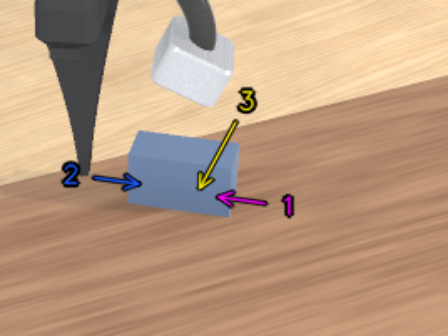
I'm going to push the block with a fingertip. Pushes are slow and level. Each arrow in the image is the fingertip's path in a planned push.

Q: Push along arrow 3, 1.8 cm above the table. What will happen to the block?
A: It slides, and turns clockwise by about 55° (seen from above).
